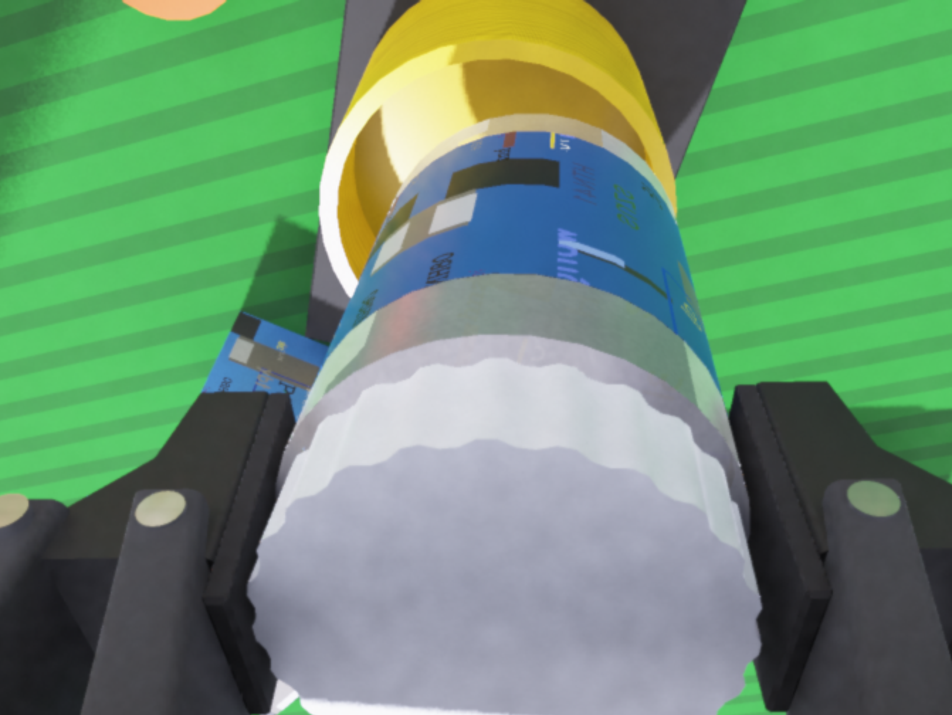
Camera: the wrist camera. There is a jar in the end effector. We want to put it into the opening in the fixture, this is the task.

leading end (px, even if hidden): (530, 259)
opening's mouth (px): (497, 227)
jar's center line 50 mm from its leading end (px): (516, 430)
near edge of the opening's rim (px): (496, 59)
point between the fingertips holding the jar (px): (511, 449)
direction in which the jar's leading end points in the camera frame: [0.08, -0.59, 0.80]
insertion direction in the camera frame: [0.03, -0.64, 0.77]
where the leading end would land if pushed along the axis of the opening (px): (529, 222)
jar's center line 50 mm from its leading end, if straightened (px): (534, 447)
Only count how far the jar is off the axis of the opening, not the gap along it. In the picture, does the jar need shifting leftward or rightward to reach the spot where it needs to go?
It needs shifting leftward.
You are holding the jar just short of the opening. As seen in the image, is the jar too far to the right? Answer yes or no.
Yes
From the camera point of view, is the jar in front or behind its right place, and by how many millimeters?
In front, 0.9 mm
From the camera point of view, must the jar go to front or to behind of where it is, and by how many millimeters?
To behind, 0.9 mm
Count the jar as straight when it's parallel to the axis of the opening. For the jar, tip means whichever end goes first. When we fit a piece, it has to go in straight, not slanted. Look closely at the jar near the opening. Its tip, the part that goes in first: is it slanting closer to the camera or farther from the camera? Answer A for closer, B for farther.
B
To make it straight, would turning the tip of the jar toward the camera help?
Yes
